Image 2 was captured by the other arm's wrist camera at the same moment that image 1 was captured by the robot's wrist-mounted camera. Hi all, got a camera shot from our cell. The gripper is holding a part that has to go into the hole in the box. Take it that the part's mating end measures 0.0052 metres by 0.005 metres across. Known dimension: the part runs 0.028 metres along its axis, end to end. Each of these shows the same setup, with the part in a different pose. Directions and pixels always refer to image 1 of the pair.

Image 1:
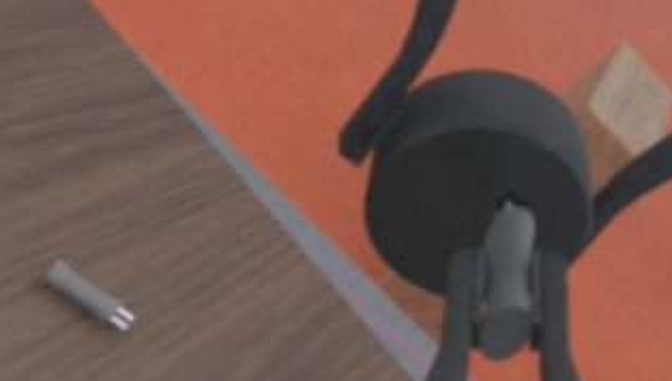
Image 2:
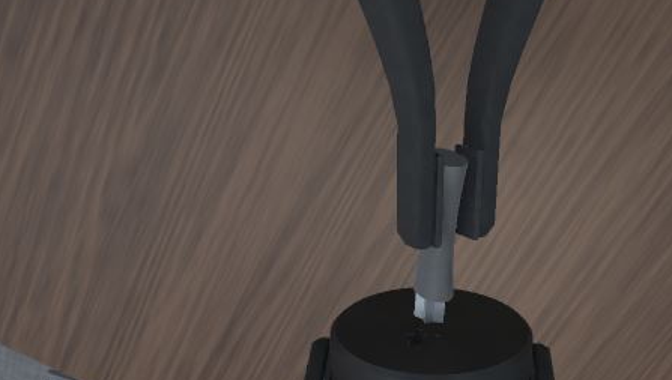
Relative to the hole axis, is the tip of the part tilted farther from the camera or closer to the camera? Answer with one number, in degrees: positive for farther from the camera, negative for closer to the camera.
+3
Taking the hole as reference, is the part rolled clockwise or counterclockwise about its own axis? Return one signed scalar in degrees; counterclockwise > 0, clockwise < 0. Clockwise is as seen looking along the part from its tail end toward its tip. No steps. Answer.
+16
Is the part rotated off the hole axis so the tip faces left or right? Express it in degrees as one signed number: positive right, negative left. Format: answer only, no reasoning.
+2

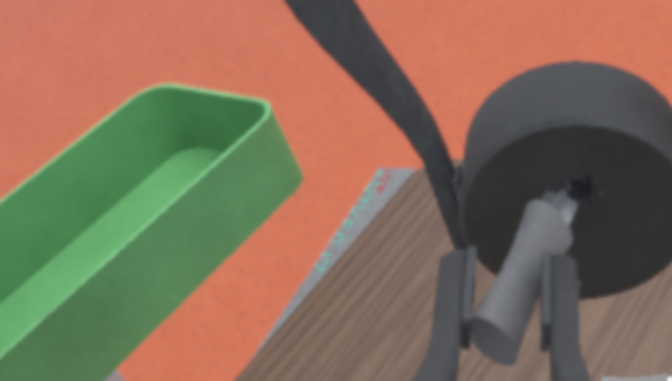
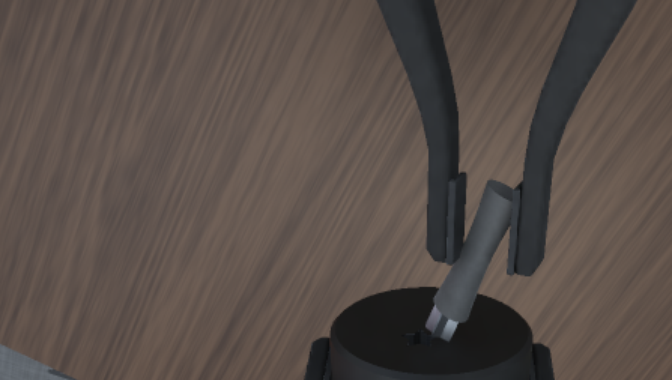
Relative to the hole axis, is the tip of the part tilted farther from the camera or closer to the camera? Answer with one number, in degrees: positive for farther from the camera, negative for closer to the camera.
-6
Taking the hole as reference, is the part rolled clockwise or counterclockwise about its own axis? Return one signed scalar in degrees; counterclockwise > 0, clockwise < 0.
+7
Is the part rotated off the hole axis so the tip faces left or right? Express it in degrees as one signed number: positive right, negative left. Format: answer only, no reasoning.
+20

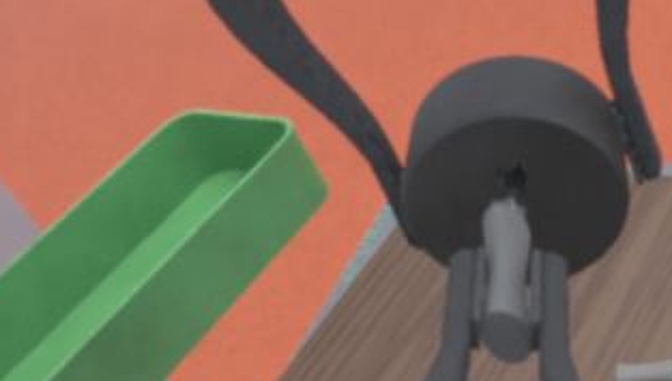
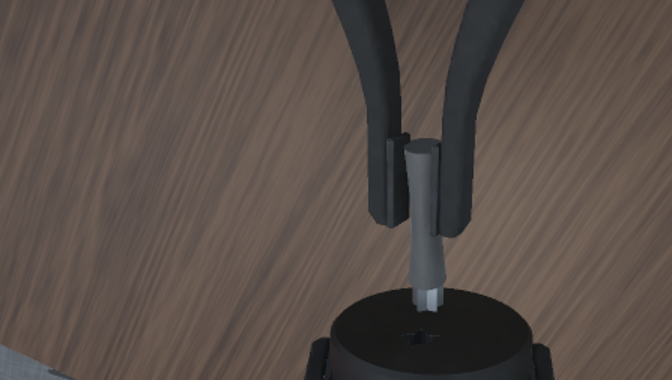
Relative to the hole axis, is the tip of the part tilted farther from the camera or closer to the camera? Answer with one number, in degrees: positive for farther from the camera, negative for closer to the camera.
+2
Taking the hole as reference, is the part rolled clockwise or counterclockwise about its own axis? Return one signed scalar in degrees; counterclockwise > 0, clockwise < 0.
-3
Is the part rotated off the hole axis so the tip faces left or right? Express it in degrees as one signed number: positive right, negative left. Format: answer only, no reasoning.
-2

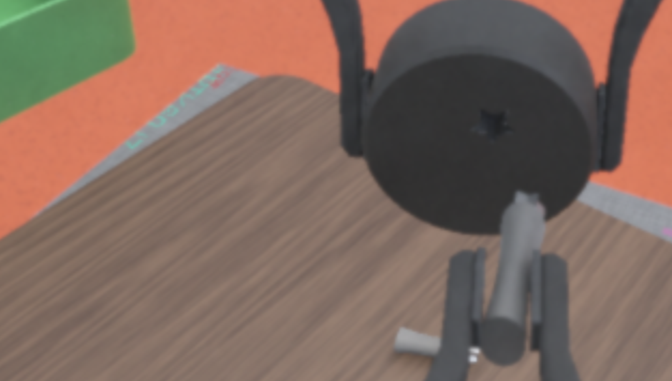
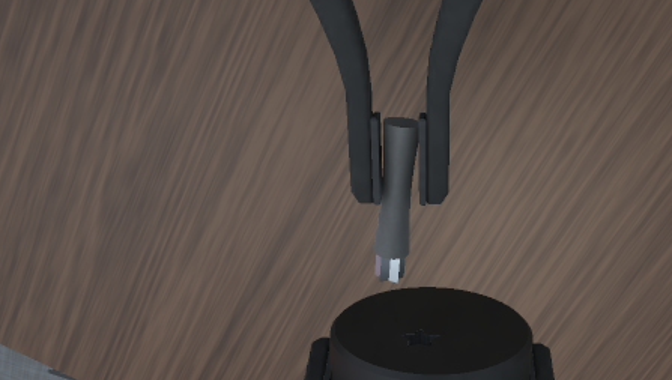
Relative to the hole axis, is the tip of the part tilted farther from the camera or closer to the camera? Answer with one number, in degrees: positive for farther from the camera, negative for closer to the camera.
-2
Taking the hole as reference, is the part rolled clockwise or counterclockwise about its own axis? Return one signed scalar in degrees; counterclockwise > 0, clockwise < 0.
+2
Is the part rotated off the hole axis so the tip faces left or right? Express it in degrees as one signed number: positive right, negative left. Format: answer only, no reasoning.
+5
